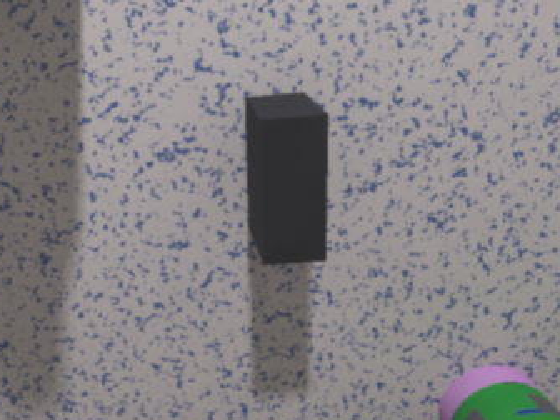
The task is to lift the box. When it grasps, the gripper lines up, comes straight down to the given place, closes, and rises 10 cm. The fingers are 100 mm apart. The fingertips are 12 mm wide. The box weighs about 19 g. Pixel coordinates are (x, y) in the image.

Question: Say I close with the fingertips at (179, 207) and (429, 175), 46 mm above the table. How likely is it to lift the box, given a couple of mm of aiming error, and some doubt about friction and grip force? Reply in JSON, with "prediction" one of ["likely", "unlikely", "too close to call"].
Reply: {"prediction": "too close to call"}
